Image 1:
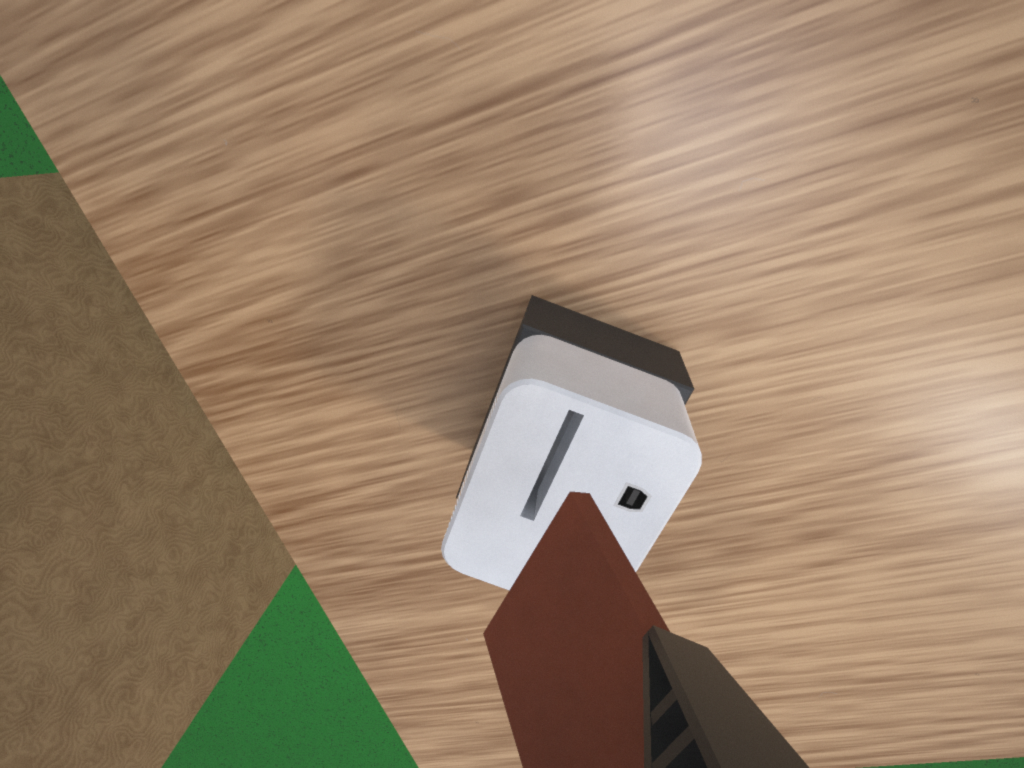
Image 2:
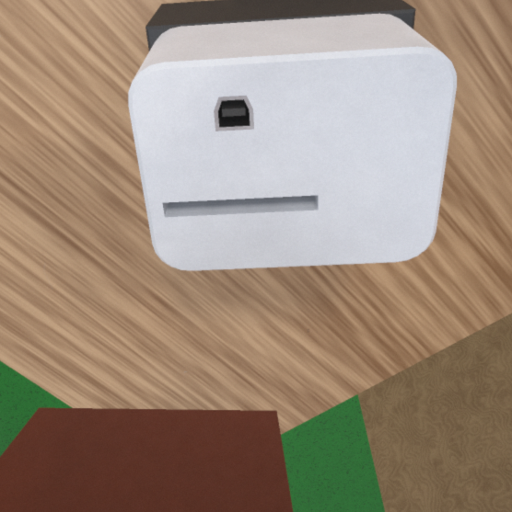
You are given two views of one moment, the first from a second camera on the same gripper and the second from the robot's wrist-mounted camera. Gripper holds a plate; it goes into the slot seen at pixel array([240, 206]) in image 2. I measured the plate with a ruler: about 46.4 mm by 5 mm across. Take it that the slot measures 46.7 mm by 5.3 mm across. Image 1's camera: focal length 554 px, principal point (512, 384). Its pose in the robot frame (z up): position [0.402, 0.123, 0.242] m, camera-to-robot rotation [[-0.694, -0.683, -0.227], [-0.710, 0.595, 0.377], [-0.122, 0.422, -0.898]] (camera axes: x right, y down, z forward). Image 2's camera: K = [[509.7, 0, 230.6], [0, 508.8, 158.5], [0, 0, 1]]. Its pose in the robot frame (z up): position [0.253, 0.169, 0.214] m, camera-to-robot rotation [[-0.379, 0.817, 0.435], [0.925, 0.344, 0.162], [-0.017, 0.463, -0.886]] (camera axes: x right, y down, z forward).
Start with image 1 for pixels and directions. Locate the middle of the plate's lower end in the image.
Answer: (532, 567)
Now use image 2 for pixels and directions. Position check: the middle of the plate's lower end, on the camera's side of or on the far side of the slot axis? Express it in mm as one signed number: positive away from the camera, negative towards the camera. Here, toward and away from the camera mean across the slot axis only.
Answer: 8.9
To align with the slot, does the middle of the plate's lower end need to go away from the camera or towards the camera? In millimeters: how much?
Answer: 8.9 mm towards
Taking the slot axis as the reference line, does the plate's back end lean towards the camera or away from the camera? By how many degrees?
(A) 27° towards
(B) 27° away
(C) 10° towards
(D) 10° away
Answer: A
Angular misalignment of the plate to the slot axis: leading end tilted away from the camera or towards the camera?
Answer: Away
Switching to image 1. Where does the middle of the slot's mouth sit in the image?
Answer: (550, 468)
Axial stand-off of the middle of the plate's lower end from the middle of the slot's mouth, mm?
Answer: 65.5 mm
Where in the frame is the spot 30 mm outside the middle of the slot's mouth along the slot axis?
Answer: (544, 526)
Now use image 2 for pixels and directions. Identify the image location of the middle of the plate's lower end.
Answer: (157, 421)
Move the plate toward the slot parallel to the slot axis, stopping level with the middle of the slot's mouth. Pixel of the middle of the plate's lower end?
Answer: (188, 226)
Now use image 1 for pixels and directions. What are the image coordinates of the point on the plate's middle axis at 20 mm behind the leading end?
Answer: (567, 653)
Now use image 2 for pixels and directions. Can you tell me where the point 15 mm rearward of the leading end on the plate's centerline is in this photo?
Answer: (143, 468)
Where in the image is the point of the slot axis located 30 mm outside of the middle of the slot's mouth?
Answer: (240, 271)
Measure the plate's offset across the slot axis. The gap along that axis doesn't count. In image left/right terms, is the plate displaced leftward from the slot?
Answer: Yes
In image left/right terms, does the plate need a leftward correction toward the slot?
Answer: No
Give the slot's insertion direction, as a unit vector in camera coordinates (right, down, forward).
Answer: [0.02, -0.46, 0.89]
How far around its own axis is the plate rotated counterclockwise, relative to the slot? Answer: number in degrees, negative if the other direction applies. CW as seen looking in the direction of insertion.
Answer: -4
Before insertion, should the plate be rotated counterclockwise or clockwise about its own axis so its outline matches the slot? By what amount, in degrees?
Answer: 4° counterclockwise
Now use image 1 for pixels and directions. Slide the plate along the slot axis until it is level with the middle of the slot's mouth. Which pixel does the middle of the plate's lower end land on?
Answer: (550, 422)
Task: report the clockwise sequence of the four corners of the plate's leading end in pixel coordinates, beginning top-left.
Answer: (569, 490), (589, 492), (501, 631), (482, 632)
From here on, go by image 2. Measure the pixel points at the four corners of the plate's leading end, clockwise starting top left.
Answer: (39, 407), (276, 410), (276, 435), (39, 432)
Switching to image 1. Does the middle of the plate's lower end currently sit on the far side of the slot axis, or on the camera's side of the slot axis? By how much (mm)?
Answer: 17.6 mm to the camera's side
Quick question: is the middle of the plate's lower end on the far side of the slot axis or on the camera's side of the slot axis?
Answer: Camera's side
